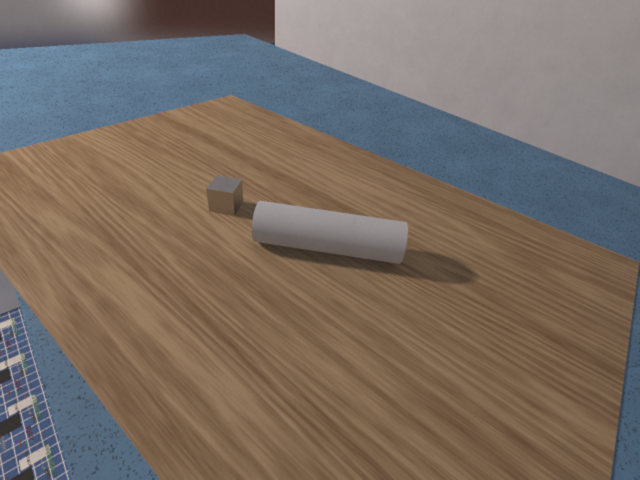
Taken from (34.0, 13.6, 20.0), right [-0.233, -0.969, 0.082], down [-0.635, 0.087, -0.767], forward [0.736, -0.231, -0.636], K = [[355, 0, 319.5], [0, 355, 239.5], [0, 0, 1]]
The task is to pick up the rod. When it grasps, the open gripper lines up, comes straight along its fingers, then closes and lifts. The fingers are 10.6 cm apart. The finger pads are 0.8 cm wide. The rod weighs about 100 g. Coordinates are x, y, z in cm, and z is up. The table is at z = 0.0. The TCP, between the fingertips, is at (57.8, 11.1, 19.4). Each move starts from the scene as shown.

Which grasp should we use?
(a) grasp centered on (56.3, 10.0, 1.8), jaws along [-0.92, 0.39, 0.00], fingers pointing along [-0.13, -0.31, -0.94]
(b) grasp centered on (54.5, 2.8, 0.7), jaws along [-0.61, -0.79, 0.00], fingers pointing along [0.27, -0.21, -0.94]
(a)

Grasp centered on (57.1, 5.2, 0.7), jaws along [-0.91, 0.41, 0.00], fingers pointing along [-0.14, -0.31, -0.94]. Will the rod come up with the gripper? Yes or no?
Yes

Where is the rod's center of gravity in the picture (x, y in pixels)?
(329, 231)

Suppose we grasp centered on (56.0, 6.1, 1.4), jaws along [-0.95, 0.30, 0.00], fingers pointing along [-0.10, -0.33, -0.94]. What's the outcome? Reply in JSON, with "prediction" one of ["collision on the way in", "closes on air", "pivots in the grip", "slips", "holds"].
{"prediction": "holds"}

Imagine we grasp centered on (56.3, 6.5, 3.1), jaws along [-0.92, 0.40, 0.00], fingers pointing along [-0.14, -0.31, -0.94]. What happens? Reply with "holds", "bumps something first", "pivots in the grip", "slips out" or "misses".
slips out

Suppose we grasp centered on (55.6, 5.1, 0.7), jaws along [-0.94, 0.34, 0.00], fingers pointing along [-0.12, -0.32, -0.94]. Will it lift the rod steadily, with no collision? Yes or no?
Yes

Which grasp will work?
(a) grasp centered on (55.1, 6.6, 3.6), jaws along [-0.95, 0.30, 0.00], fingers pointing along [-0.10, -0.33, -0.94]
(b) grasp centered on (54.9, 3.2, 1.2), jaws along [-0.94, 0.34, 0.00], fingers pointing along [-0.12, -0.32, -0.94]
(b)

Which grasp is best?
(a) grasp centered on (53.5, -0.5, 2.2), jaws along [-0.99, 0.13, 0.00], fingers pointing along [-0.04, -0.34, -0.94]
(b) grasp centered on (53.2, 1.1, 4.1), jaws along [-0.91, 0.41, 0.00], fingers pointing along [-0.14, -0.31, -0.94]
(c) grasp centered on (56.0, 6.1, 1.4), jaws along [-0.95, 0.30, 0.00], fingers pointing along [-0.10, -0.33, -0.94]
(c)
